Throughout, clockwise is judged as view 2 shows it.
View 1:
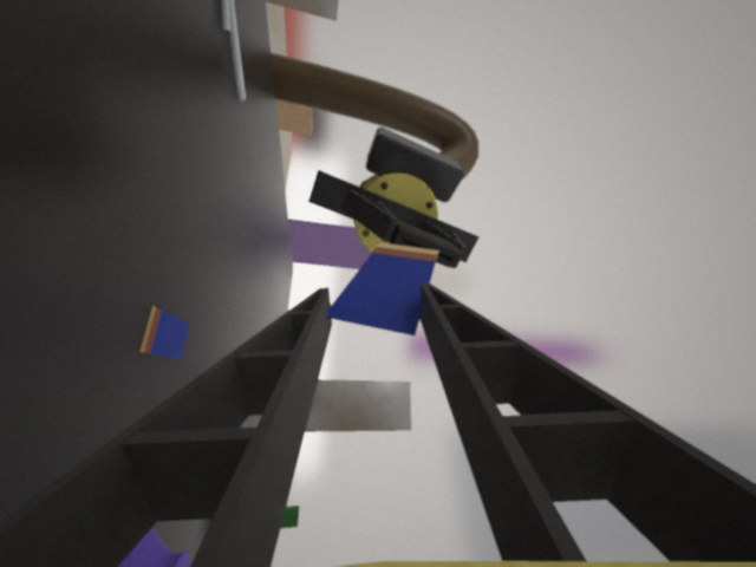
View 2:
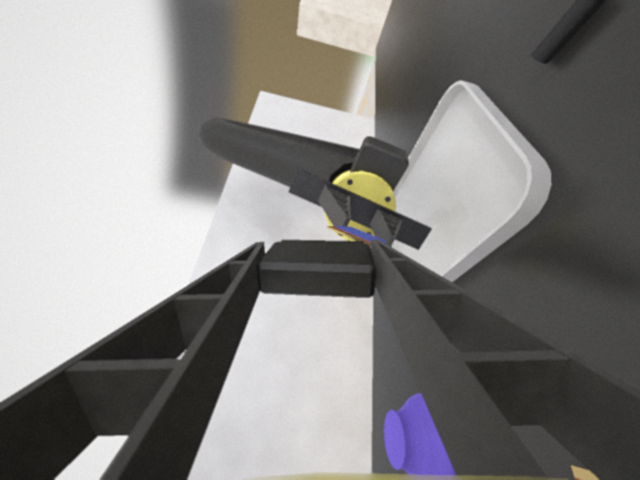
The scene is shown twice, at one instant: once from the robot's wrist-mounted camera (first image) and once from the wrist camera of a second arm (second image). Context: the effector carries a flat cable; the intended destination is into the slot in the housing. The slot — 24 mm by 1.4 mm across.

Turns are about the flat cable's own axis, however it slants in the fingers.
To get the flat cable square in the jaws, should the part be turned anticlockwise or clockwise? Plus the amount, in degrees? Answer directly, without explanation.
Clockwise, 3.0 degrees

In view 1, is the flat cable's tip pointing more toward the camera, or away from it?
Away
